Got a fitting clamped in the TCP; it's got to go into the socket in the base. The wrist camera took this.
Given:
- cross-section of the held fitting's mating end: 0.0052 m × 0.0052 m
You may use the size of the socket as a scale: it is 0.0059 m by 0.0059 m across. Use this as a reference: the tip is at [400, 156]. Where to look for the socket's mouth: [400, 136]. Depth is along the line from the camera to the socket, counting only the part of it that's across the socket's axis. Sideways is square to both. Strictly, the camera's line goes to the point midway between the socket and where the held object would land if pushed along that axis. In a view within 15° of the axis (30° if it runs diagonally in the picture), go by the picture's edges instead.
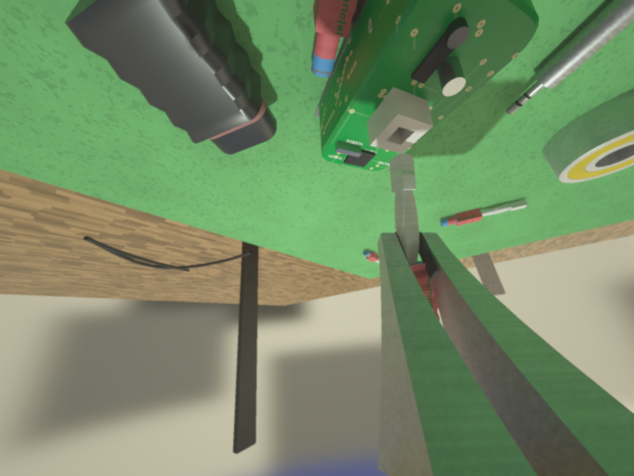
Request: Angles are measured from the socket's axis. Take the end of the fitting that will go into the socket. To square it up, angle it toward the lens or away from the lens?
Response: Away from the lens
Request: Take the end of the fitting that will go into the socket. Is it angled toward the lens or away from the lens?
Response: Toward the lens
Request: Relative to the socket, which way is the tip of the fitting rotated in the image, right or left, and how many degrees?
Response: Right, 4.0 degrees
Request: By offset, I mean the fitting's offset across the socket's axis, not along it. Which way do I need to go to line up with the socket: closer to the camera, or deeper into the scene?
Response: Closer to the camera.
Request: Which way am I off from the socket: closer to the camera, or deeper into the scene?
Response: Deeper into the scene.
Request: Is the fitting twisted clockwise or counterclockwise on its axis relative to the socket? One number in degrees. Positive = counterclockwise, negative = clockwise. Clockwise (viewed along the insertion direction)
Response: 1.1
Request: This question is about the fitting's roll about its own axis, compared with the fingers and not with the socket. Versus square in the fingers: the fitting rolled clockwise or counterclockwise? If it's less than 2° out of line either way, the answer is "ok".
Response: Clockwise
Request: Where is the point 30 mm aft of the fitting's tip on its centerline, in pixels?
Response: [409, 248]
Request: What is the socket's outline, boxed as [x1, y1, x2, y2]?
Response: [385, 126, 414, 144]
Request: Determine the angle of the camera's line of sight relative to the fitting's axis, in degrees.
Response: 71.5°
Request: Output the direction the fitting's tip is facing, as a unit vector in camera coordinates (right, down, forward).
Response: [-0.09, -1.00, 0.01]
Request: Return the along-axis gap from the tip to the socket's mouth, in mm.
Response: 4 mm
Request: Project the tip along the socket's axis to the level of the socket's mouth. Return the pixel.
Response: [398, 146]
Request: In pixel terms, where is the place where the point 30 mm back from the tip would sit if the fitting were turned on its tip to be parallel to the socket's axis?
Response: [415, 246]
